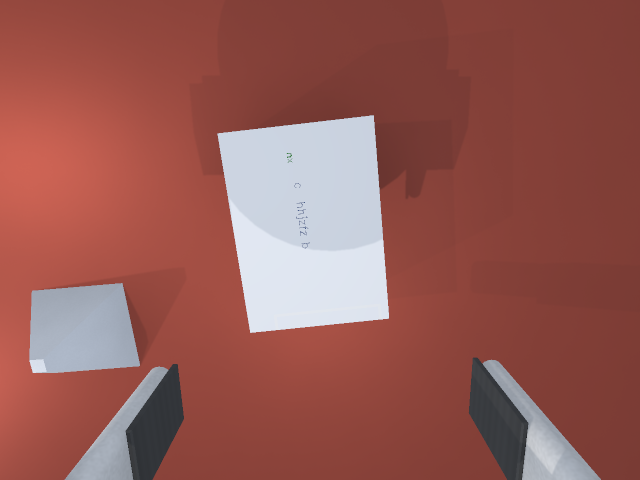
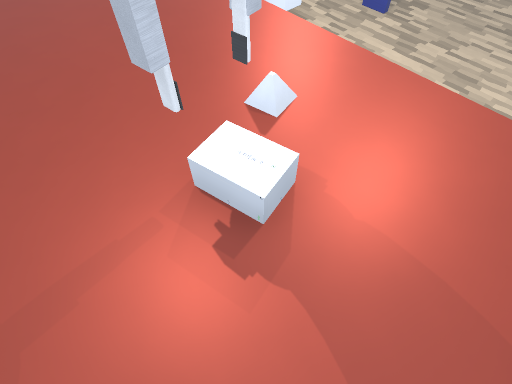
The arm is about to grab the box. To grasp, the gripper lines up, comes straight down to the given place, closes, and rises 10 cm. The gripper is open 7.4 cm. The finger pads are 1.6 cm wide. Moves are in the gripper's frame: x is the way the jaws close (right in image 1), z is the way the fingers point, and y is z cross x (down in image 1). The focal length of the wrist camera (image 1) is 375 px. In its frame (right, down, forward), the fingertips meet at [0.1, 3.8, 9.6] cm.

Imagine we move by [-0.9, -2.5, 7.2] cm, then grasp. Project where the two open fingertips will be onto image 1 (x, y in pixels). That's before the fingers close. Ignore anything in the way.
[216, 237] and [388, 233]

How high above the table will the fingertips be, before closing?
4.7 cm

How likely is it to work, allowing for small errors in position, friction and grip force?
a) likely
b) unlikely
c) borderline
b
